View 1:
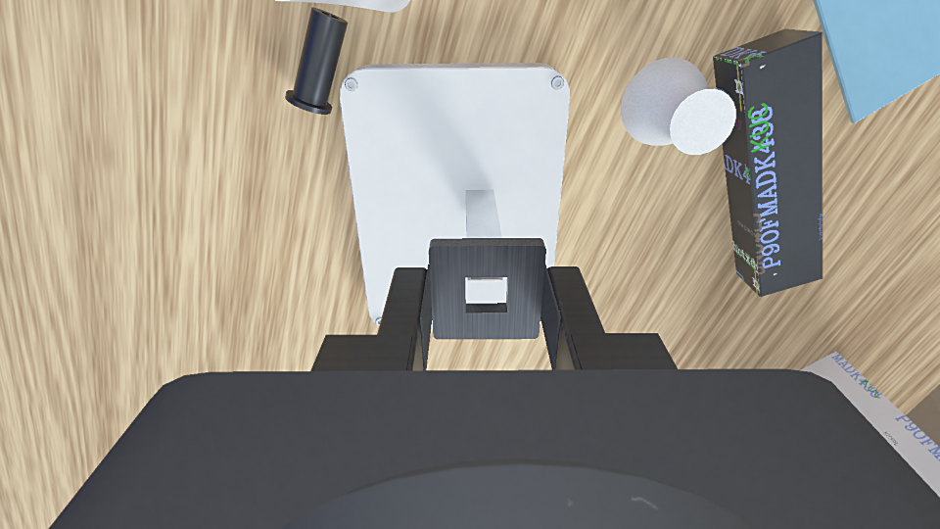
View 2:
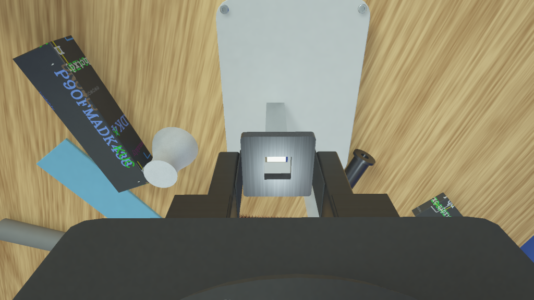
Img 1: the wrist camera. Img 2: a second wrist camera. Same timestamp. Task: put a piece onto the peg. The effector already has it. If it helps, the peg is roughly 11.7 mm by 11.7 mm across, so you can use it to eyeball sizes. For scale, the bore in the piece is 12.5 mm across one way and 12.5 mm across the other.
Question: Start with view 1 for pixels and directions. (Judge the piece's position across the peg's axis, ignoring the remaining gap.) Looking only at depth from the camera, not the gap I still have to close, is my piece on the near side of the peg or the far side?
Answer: It's on the far side.
